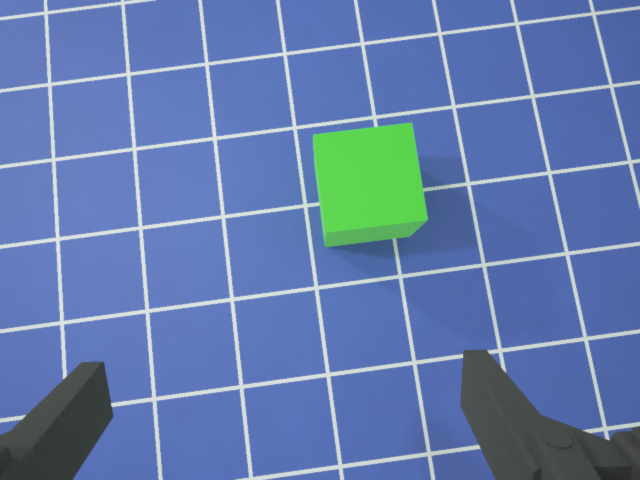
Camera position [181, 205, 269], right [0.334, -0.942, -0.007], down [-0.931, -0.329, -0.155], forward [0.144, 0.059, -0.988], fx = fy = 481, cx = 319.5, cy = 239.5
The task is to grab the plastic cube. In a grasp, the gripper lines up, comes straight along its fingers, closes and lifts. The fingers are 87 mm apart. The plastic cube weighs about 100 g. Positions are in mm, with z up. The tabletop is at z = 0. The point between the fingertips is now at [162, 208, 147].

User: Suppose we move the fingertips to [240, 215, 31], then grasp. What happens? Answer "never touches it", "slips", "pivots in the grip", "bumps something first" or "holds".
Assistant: holds
